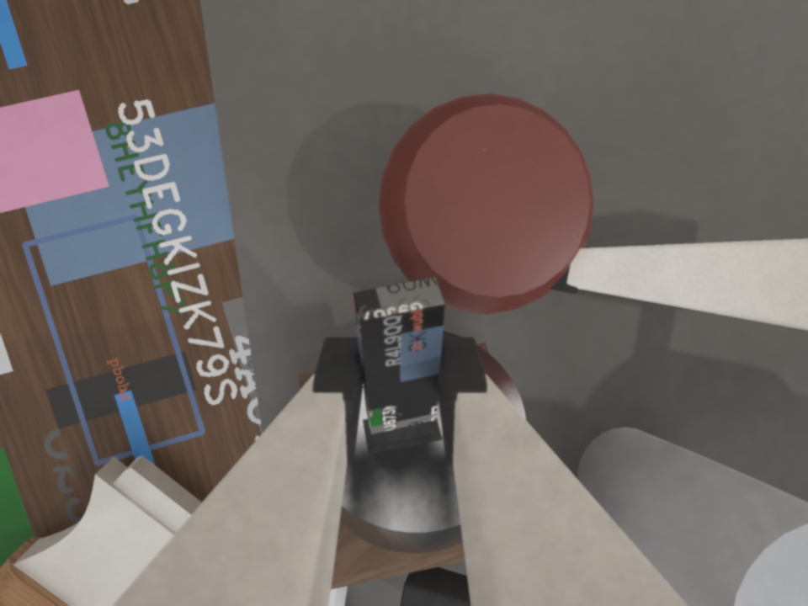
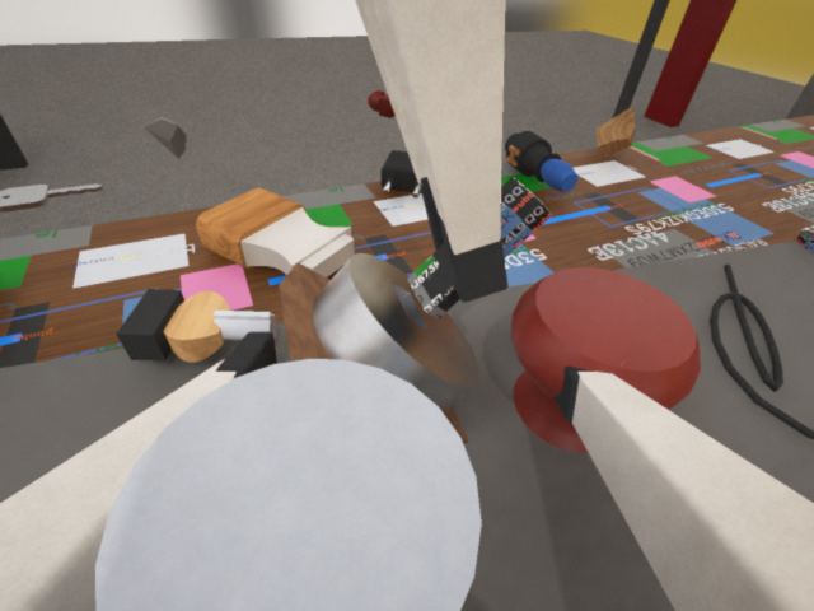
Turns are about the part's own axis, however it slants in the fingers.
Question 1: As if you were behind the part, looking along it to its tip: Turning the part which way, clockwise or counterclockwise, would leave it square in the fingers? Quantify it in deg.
clockwise, 13°
